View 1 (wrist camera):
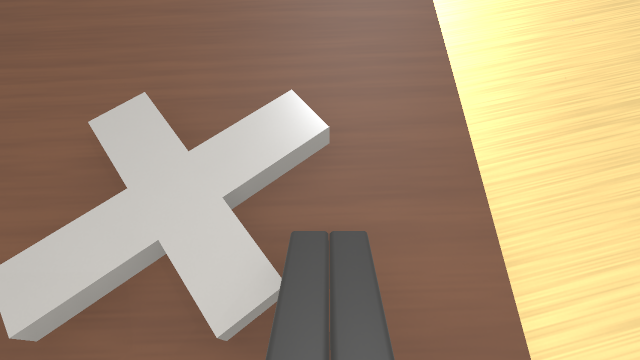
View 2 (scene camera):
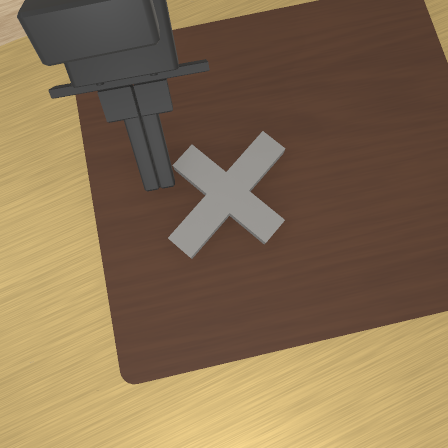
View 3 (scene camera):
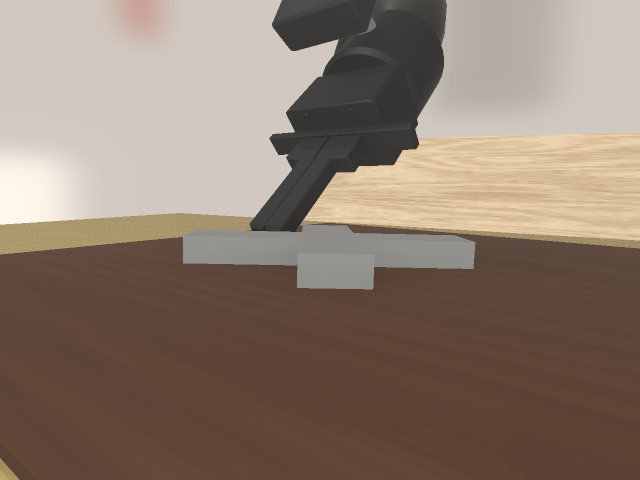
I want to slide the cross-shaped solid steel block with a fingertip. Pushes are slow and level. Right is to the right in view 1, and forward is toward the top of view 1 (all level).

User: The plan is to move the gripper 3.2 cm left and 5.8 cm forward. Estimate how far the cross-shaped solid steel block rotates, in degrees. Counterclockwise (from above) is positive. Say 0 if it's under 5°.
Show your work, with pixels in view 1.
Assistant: The push goes from (329, 242) to (248, 104).
In view 1, it goes mostly up.
The center of mass is at (180, 199).
The push's line passes right of the center of mass.
Pushing up, right of the center of mass, turns it counterclockwise.
Answer: 34

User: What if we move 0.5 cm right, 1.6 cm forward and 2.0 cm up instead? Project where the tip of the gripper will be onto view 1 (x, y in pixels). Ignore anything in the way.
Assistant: (344, 167)

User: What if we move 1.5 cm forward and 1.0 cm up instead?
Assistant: (328, 186)

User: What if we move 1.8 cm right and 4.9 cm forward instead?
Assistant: (375, 120)

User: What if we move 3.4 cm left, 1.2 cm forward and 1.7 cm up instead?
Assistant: (215, 187)
